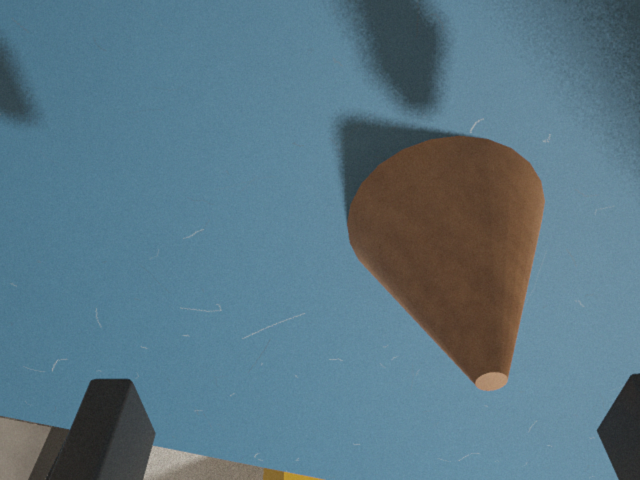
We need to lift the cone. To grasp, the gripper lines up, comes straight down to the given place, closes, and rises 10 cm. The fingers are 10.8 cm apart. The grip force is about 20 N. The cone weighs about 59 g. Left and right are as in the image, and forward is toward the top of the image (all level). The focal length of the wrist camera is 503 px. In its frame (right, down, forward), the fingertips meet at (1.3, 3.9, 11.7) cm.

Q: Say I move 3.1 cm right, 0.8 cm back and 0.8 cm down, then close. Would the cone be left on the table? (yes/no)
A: yes
